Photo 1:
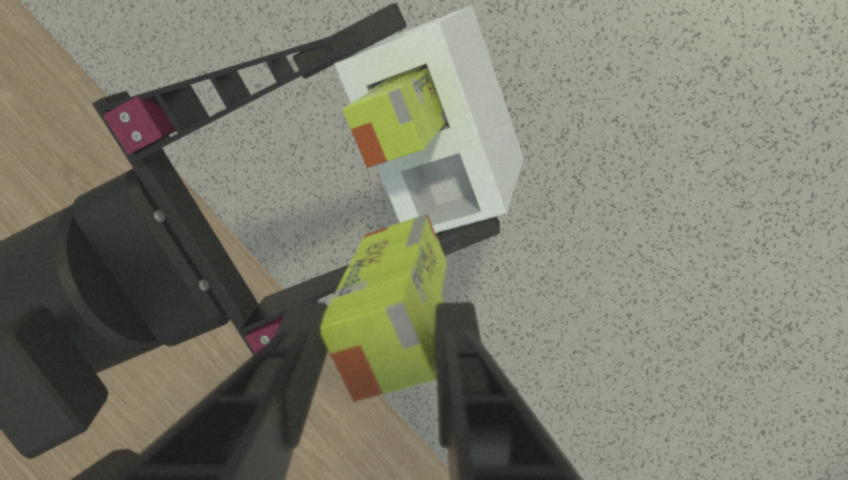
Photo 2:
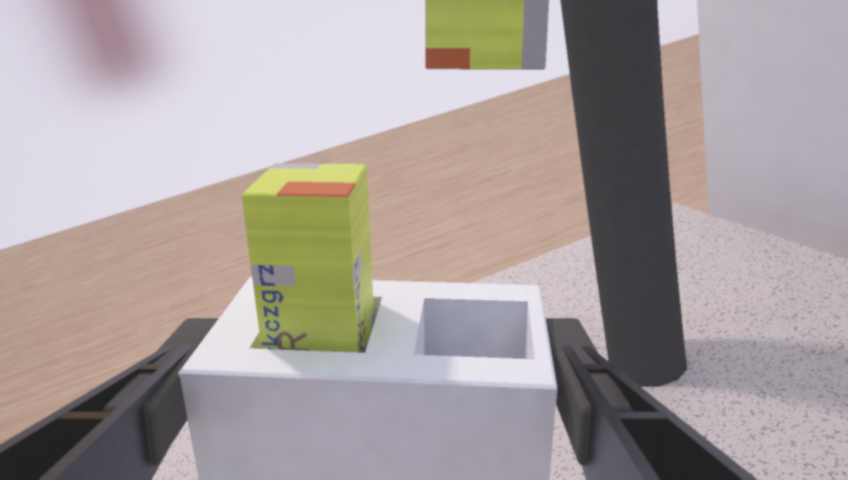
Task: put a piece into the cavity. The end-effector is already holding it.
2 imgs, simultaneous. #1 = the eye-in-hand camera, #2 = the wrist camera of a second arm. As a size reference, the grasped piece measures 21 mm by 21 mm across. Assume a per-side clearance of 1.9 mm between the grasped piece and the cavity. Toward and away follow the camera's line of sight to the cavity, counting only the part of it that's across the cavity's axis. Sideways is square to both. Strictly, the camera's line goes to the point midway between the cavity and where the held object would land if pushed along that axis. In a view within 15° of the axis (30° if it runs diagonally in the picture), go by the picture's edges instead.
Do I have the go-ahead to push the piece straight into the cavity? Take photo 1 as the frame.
No. Swing the piece's back end 5.3 degrees left and 5.9 degrees away from the camera, pivoting on its tip. Then slide it straight in.
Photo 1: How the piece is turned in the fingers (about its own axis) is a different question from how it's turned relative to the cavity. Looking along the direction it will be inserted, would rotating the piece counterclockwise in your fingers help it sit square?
No
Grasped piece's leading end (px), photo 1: [408, 253]
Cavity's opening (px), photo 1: [440, 191]
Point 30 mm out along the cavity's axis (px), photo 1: [423, 220]
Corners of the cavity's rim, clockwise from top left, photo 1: [400, 171], [459, 152], [481, 211], [423, 228]
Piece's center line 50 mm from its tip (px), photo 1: [383, 333]
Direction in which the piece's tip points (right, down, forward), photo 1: [0.10, -0.37, 0.92]
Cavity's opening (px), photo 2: [474, 326]
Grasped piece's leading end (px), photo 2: [484, 69]
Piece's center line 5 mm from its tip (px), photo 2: [485, 41]
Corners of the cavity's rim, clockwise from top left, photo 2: [423, 297], [527, 301], [535, 359], [413, 354]
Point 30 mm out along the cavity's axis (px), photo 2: [477, 198]
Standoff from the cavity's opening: 55.7 mm
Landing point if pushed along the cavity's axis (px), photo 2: [478, 324]
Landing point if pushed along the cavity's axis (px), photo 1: [443, 192]
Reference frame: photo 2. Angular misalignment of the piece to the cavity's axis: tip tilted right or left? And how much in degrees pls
Left, 0.2 degrees
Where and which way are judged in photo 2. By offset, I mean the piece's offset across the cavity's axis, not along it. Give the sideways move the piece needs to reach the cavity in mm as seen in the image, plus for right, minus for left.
-0.8 mm
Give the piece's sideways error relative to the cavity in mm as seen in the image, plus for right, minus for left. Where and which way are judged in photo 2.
+0.8 mm
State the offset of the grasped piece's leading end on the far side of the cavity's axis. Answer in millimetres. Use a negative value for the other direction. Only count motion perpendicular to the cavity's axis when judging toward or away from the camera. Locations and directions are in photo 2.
0.9
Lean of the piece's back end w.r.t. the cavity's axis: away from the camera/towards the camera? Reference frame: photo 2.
Away
